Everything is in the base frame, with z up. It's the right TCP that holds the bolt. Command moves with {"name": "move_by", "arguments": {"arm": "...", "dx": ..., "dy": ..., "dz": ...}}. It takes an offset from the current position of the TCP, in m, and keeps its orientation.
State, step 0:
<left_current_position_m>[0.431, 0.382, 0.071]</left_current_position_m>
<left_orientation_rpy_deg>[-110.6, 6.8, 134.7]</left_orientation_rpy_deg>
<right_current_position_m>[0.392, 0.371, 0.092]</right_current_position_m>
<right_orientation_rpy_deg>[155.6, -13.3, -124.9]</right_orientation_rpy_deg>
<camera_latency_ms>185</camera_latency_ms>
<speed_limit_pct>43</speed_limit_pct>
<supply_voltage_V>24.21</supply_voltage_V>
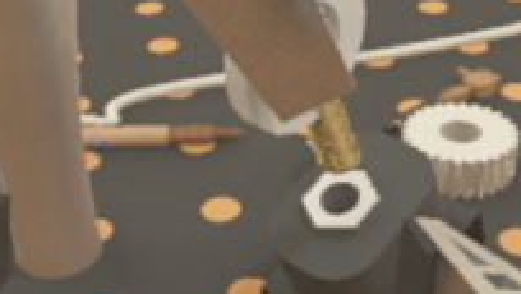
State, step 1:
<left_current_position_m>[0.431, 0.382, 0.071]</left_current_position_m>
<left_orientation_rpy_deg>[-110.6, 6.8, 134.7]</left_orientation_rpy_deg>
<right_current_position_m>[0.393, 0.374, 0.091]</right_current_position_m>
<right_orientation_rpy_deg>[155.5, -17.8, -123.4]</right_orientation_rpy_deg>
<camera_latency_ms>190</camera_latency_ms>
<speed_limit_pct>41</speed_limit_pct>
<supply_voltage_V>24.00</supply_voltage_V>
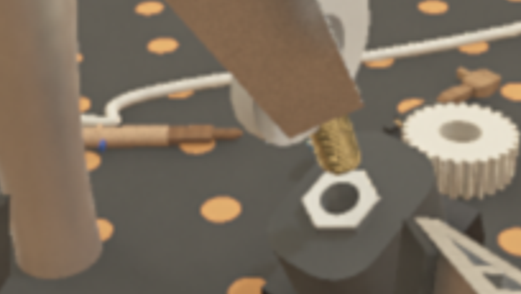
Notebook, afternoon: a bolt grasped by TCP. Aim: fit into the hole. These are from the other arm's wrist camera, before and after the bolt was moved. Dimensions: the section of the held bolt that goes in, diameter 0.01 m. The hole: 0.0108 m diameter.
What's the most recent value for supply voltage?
24.00 V
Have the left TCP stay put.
{"name": "move_by", "arguments": {"arm": "left", "dx": 0.000, "dy": 0.000, "dz": 0.000}}
